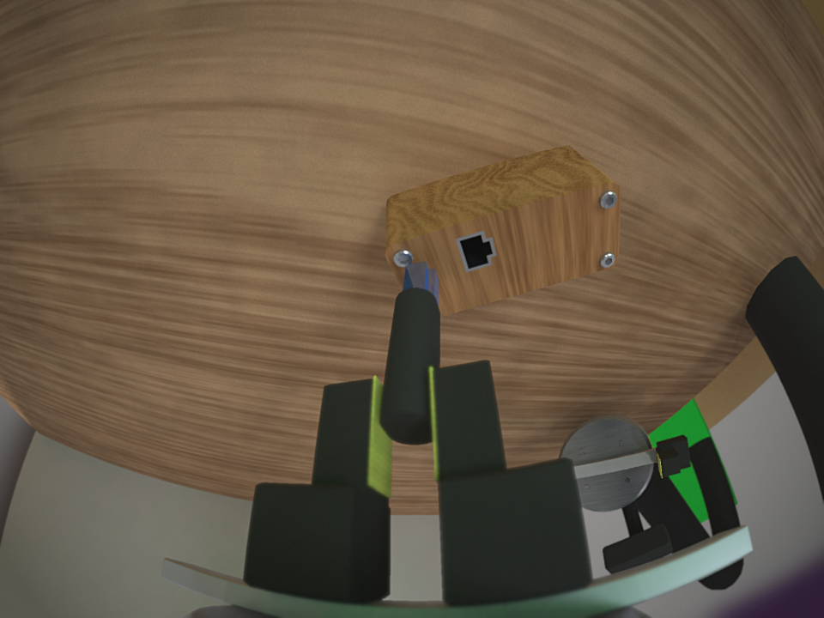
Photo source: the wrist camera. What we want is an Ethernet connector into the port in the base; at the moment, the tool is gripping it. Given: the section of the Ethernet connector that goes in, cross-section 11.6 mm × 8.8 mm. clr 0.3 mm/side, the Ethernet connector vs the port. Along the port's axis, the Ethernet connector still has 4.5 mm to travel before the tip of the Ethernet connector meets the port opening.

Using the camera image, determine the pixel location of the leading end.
(420, 276)
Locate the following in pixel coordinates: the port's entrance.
(474, 252)
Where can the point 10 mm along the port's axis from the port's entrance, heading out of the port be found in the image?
(480, 270)
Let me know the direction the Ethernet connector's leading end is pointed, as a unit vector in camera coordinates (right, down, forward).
[0.06, -0.68, 0.73]
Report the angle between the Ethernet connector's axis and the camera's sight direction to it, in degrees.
38°
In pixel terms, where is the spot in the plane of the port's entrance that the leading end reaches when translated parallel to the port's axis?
(419, 268)
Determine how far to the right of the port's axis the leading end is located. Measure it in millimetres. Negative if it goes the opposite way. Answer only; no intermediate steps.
-19.1
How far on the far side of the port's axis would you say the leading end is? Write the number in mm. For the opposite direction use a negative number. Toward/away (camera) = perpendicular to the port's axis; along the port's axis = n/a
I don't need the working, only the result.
1.9
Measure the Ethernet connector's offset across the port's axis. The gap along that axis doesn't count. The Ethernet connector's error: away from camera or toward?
Away from the camera.
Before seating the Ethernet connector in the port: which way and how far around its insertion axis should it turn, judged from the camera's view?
counterclockwise 4°
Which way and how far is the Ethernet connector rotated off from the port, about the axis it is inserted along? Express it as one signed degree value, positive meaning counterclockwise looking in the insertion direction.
-4°
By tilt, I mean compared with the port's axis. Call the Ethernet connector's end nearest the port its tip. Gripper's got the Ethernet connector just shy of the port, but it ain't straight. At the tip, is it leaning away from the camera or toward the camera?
Away
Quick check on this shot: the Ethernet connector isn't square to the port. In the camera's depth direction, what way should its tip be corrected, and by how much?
Toward the camera, 2°
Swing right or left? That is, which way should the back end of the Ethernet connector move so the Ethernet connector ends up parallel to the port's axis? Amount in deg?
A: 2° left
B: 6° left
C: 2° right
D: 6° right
D
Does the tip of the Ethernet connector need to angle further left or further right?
Further left
